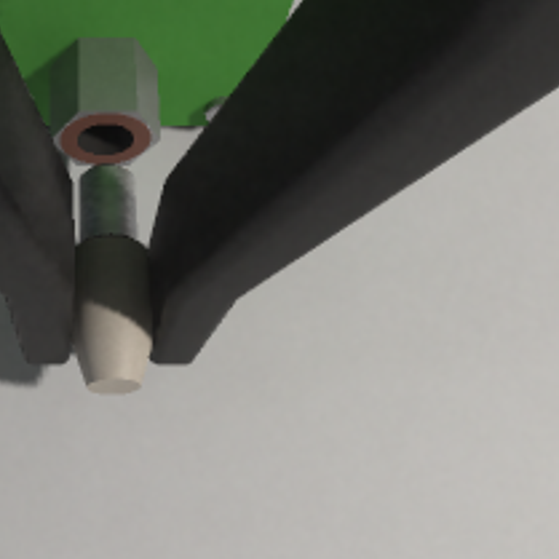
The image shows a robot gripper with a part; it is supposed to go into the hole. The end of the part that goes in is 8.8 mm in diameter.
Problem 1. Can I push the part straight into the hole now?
Yes. It's lined up and straight, so guide it straight in.
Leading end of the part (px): (106, 173)
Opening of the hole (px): (105, 140)
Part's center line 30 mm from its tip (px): (112, 355)
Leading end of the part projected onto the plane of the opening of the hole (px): (105, 140)
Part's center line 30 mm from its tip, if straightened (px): (111, 355)
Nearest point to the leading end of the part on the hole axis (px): (106, 173)
